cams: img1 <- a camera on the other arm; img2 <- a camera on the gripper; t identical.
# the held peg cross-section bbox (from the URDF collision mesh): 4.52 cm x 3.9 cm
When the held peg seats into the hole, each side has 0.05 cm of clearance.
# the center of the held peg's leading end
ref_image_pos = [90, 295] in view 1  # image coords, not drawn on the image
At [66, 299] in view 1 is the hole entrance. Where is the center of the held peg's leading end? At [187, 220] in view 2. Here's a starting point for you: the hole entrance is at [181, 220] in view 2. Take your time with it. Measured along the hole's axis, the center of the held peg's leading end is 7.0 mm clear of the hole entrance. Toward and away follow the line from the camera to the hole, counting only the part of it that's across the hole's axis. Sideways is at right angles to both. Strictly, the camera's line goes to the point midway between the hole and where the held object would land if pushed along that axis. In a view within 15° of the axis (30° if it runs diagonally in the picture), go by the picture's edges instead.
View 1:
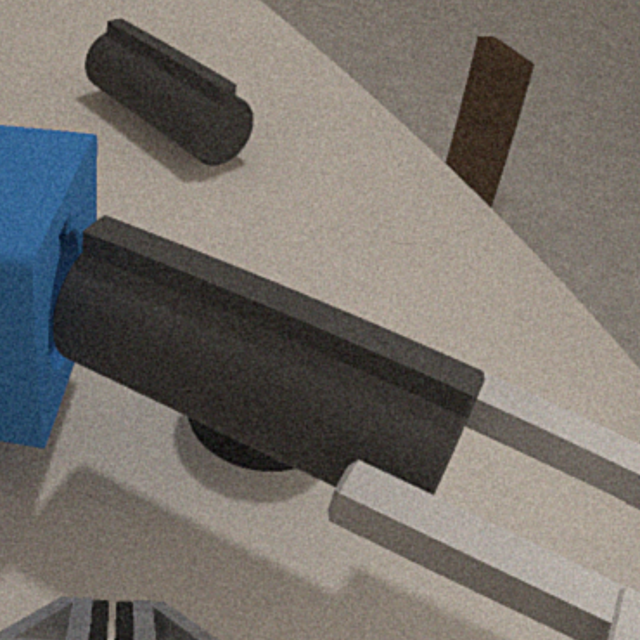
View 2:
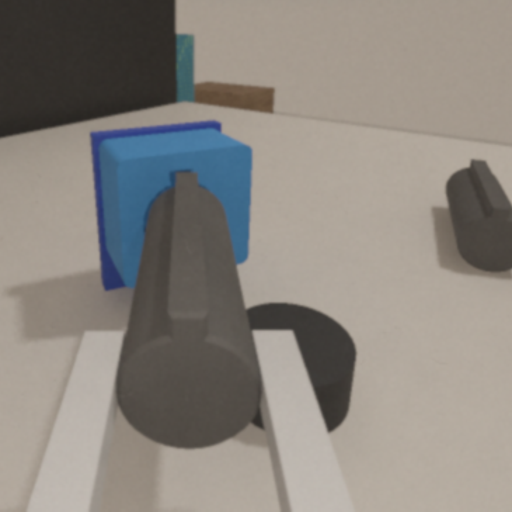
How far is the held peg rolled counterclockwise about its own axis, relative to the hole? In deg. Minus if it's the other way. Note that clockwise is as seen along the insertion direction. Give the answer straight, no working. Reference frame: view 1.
0
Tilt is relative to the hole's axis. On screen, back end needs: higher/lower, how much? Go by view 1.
Higher, 14°
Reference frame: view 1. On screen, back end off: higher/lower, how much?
Lower, 14°
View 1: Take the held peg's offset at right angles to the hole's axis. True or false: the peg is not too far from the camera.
True
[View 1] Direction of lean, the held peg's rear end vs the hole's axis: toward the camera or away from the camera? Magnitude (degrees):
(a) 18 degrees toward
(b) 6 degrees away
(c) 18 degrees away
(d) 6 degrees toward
a
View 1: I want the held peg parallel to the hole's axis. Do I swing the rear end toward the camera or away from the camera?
Away
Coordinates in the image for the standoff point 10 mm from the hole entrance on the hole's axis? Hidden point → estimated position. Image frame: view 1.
[99, 304]
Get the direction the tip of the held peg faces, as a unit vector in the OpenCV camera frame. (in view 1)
[-0.84, -0.40, 0.36]
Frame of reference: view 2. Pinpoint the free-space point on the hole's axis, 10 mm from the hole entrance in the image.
[189, 227]
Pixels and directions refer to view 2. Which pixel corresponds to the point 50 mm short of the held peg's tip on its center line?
[187, 274]
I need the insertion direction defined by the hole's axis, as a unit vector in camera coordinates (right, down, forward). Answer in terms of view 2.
[-0.36, -0.29, 0.88]
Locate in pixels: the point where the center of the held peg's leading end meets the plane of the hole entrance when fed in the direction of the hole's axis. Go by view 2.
[182, 215]
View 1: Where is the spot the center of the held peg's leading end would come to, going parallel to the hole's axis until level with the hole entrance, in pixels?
[66, 292]
